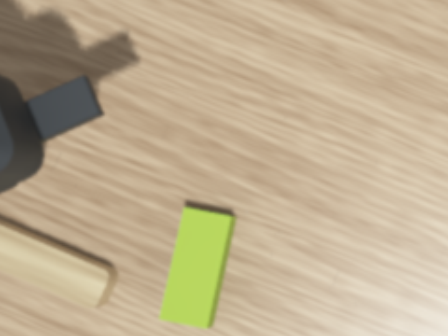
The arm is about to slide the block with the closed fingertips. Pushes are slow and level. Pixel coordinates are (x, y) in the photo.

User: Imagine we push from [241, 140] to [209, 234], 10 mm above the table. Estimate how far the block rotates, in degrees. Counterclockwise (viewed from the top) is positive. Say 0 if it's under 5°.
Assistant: 0
